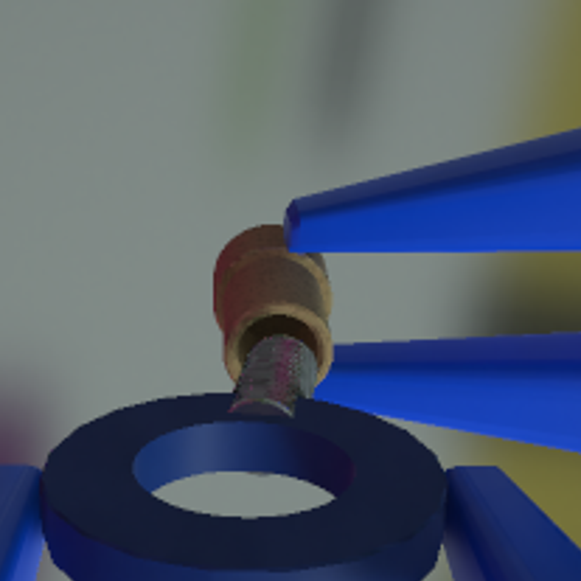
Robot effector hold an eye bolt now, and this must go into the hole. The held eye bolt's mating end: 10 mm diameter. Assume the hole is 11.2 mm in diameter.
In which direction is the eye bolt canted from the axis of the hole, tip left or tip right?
right
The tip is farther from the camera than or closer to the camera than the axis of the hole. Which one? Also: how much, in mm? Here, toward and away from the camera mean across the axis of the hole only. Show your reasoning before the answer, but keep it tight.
Tip at [281, 368], hole at [278, 354]
Gap along the axis ≈ 5.3 mm
Pushed straight in, it lands at [279, 351]
Its miss has a component of 2.2 px closer to the camera
Scale that way ≈ 6.54 px/mm
Offset = 2.2 / 6.54 = 0.3 mm
Answer: 0.3 mm closer
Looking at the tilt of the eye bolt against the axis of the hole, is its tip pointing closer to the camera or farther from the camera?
farther
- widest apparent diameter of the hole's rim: 81 px
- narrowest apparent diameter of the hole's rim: 72 px
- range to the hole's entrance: 14.6 cm
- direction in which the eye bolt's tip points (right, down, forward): [0.16, -0.37, 0.92]
